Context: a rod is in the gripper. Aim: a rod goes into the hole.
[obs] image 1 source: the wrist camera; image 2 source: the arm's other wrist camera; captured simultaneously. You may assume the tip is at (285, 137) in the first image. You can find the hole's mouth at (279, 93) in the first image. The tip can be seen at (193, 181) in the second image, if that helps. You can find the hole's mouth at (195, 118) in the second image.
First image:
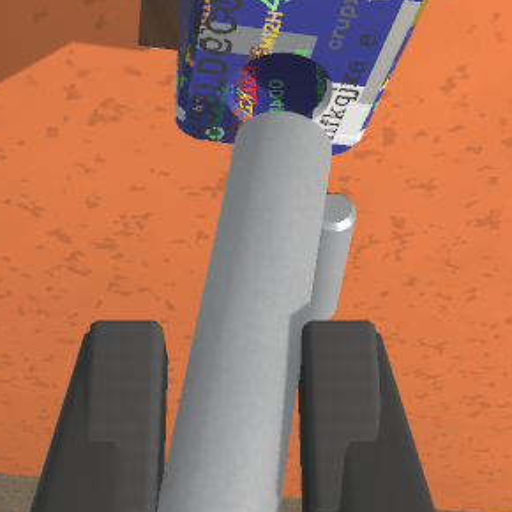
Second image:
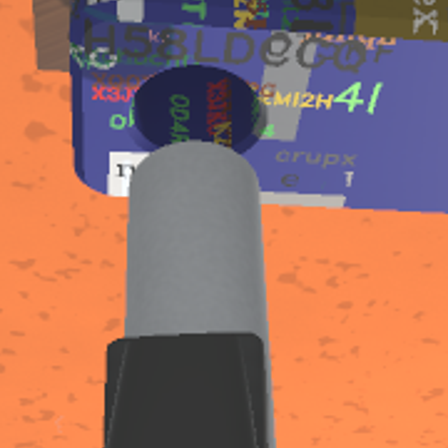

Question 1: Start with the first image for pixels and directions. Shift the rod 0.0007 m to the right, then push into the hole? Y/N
No. That move goes the wrong way. Swing the rod's back end 9° to the right and 3° further from the camera, pivoting on its tip. Move the rod 0.0007 m to the left. Then slide it straight in.
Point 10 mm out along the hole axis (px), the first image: (280, 150)
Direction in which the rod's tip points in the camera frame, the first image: [0.17, -0.89, 0.41]
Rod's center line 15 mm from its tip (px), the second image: (195, 291)
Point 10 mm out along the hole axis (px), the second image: (195, 196)
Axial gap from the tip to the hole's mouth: 0.0076 m
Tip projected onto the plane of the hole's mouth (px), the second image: (194, 122)
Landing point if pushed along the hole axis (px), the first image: (283, 94)

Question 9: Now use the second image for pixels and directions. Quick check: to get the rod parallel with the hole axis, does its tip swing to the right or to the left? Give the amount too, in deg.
1° right

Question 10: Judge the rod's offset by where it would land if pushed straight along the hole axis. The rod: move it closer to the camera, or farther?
Closer
